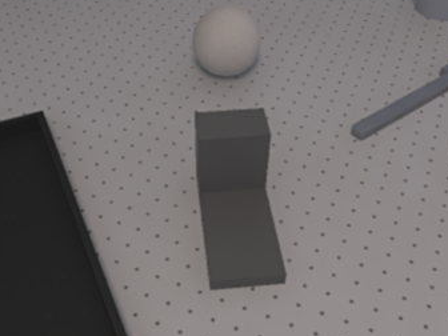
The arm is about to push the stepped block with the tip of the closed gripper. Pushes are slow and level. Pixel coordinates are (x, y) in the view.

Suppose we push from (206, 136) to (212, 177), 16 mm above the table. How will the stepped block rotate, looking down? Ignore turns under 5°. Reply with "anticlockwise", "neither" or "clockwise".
anticlockwise
